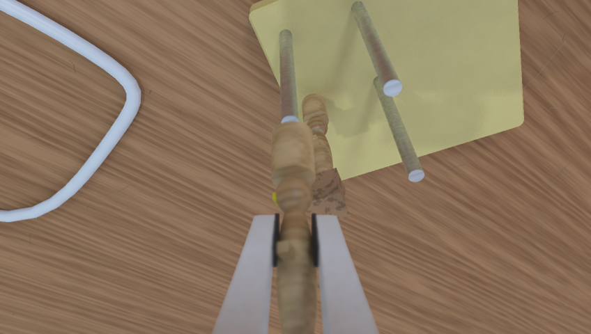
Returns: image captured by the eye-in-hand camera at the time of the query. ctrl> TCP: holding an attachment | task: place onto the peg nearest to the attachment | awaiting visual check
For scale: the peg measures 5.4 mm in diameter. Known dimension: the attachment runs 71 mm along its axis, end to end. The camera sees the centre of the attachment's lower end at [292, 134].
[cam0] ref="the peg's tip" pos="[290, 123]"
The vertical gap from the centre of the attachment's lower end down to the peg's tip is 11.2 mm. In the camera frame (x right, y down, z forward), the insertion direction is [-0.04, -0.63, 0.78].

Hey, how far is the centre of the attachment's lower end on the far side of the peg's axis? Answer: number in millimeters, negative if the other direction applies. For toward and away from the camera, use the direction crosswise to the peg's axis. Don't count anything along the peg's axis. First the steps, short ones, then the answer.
Leading end at [292, 134], peg at [290, 123]
Gap along the axis ≈ 11.2 mm
Pushed straight on, it lands at [290, 112]
Its miss has a component of 10.3 px toward the camera
Scale that way ≈ 2.83 px/mm
Offset = 10.3 / 2.83 = 3.6 mm
Answer: -3.6
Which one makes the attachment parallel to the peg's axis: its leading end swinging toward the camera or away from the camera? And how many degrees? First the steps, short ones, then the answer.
If it were straight, the attachment would be seen about 35° from end-on
It's seen about 49° from end-on
Its rear end leans 49 - 35 = 14° away from the camera, so its leading end points toward the camera
Answer: Away, 14°
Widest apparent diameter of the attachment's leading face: 41 px
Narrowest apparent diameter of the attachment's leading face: 27 px
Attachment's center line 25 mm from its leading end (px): [294, 211]
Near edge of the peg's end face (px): [289, 115]
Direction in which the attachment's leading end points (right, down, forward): [-0.03, -0.80, 0.60]
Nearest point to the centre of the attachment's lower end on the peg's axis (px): [291, 145]
